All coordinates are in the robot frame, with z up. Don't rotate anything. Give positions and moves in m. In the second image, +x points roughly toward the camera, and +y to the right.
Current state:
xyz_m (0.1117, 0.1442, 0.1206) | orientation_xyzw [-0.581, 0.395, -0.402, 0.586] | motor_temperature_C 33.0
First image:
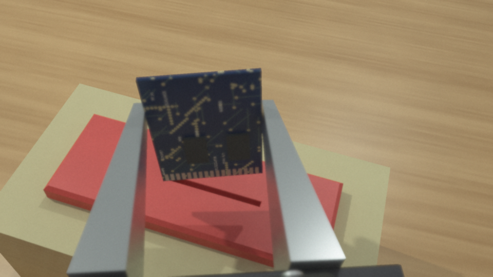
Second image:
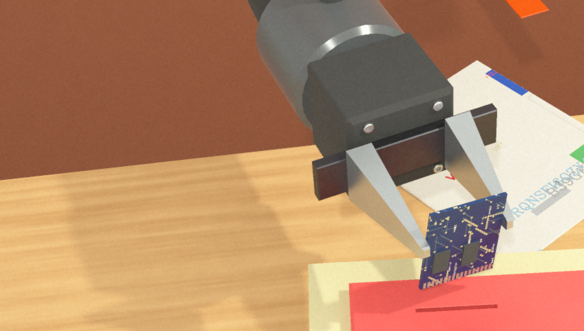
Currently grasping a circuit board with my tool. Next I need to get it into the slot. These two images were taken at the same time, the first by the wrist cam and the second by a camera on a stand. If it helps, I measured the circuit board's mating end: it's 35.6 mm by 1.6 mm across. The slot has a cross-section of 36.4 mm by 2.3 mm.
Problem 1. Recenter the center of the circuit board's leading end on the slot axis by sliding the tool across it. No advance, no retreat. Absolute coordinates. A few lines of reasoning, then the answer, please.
Now at (0.1117, 0.1442, 0.1206)
Move by (0.0035, 0.0001, 0.0000)
x: 0.1117 + 0.0035 = 0.1152
y: 0.1442 + 0.0001 = 0.1443
z: 0.1206 + 0.0000 = 0.1206
So: (0.1152, 0.1443, 0.1206)
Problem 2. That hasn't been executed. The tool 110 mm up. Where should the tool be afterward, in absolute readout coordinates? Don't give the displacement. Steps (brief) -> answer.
Now at (0.1117, 0.1442, 0.1206)
Move by (0.0000, 0.0000, 0.1100)
x: 0.1117 + 0.0000 = 0.1117
y: 0.1442 + 0.0000 = 0.1442
z: 0.1206 + 0.1100 = 0.2306
So: (0.1117, 0.1442, 0.2306)
